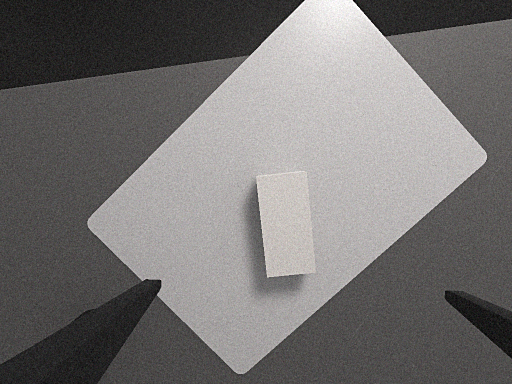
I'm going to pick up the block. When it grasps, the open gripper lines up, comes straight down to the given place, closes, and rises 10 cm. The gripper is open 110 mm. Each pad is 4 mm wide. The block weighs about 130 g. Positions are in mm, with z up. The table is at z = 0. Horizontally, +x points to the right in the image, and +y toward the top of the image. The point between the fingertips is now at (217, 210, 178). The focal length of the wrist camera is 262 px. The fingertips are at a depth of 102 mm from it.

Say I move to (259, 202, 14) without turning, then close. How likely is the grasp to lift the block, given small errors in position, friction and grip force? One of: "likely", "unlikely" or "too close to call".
unlikely

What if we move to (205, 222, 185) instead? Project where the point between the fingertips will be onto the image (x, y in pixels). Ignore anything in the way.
(273, 264)

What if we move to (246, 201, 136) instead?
(343, 270)

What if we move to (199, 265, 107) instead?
(258, 154)

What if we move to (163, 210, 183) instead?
(159, 294)
